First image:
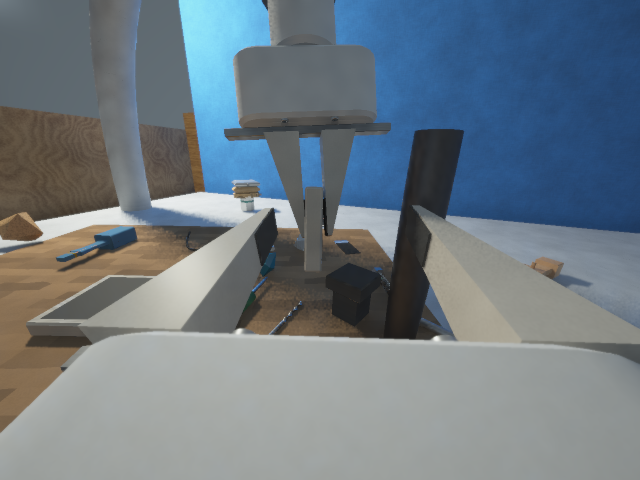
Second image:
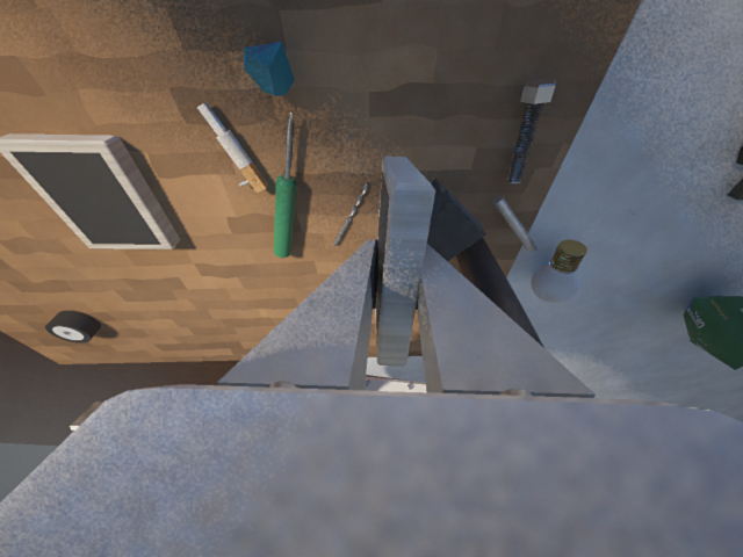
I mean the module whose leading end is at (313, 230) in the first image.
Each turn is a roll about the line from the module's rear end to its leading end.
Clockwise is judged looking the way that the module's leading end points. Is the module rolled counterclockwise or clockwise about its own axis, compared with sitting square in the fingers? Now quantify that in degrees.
counterclockwise, 5 degrees

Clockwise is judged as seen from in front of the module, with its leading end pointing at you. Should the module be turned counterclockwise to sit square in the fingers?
yes

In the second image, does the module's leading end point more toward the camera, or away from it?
away
